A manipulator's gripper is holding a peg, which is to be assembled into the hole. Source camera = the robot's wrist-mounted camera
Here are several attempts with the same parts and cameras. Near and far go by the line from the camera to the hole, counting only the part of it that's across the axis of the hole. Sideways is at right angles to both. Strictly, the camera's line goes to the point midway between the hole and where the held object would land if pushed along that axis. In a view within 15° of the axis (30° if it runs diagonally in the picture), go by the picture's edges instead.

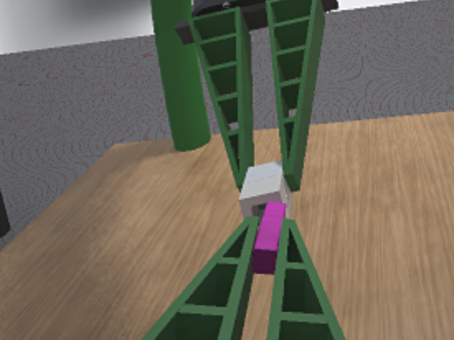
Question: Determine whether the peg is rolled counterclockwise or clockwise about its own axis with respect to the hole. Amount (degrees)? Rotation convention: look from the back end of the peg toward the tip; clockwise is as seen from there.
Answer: clockwise, 17°
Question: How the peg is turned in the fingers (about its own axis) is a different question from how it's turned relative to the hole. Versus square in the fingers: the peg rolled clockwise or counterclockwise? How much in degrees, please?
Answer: 0°
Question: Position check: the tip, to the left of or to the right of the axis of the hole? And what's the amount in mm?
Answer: right, 5 mm
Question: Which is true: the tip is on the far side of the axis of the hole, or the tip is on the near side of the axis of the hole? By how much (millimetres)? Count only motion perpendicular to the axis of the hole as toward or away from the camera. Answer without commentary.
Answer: near side, 4 mm

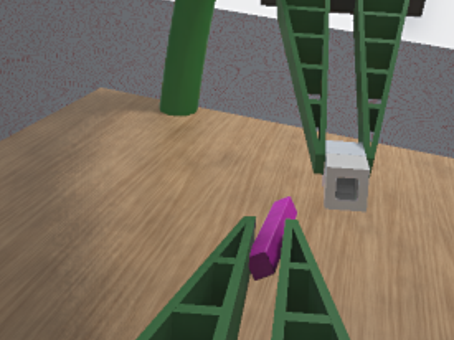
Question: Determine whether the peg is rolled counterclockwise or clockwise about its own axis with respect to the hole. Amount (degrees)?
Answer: counterclockwise, 29°
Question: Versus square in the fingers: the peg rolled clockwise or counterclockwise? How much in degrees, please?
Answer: counterclockwise, 29°
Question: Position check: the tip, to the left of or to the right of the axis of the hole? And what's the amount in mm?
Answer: left, 24 mm
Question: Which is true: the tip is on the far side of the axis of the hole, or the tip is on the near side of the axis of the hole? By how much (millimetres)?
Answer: far side, 7 mm

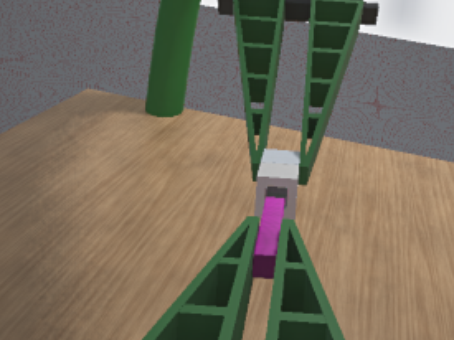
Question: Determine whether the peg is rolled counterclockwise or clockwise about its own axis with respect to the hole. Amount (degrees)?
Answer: 0°
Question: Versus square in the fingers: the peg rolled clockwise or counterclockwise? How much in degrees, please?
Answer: 0°
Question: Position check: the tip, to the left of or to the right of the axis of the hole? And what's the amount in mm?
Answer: 0 mm
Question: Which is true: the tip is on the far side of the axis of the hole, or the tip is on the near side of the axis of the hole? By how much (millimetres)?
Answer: 0 mm

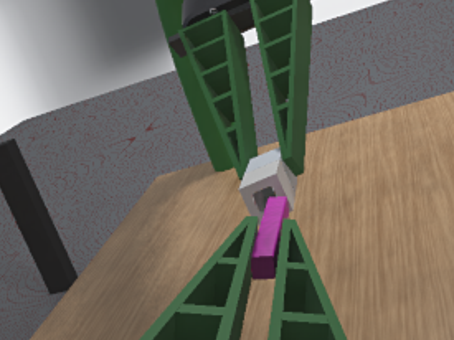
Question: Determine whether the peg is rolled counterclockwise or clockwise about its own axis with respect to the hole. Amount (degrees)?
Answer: clockwise, 18°
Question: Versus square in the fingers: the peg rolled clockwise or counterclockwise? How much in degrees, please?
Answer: counterclockwise, 11°
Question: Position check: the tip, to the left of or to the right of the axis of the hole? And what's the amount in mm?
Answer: right, 5 mm
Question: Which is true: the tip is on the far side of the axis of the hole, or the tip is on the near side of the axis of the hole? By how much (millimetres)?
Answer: near side, 2 mm

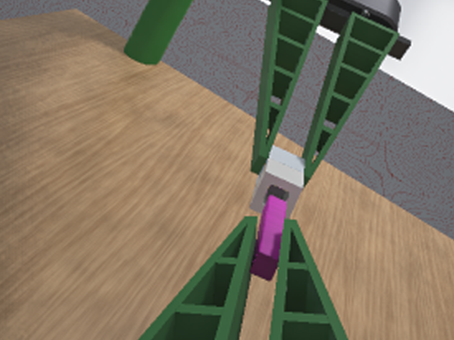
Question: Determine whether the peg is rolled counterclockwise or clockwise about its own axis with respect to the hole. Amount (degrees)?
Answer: 0°
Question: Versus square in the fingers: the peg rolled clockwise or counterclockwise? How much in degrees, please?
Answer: clockwise, 20°
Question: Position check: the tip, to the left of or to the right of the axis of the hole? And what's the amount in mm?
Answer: 0 mm
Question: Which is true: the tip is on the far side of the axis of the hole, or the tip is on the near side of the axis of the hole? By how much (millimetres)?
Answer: 0 mm

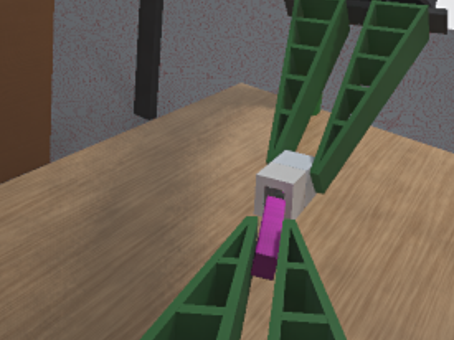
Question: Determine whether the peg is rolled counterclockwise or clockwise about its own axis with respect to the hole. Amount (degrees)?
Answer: clockwise, 10°
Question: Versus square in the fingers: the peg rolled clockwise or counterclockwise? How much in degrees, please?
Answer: clockwise, 10°
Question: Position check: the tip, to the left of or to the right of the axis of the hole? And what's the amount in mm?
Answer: right, 2 mm

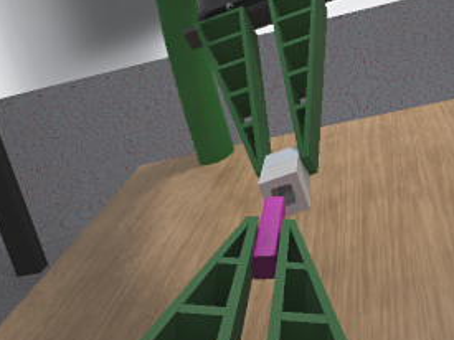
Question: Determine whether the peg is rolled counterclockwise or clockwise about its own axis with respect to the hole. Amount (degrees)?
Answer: clockwise, 15°
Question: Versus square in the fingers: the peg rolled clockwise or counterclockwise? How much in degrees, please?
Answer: counterclockwise, 8°
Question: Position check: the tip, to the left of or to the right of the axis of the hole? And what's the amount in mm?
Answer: left, 3 mm
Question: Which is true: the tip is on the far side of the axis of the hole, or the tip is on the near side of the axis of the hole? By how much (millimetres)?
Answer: near side, 1 mm

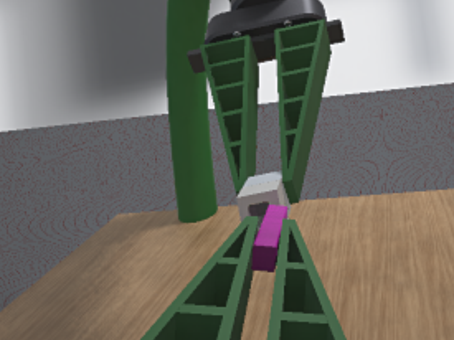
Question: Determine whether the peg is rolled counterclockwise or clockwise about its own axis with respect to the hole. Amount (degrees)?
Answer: clockwise, 16°
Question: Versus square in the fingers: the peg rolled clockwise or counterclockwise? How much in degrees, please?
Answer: 0°
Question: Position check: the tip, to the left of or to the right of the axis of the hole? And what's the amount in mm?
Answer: right, 6 mm
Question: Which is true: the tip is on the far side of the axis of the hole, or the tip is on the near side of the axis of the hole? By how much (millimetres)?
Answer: near side, 4 mm
